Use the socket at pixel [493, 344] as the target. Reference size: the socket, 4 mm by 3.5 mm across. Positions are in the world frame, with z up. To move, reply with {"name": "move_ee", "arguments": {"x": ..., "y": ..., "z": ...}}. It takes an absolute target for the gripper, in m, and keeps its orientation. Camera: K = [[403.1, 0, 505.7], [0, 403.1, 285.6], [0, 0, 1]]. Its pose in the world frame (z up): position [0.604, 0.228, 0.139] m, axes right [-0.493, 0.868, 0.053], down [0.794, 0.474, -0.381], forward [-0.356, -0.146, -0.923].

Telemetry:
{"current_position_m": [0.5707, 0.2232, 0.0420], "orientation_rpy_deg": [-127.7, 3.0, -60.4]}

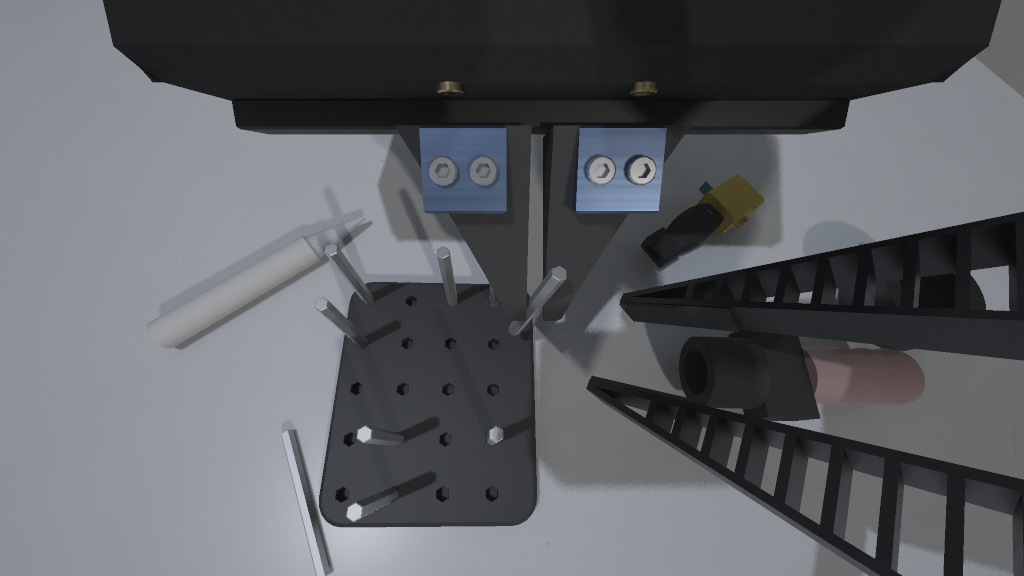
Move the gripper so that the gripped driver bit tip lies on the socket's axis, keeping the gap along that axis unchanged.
{"name": "move_ee", "arguments": {"x": 0.5738, "y": 0.2184, "z": 0.0420}}
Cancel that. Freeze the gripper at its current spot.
{"name": "move_ee", "arguments": {"x": 0.5707, "y": 0.2232, "z": 0.0420}}
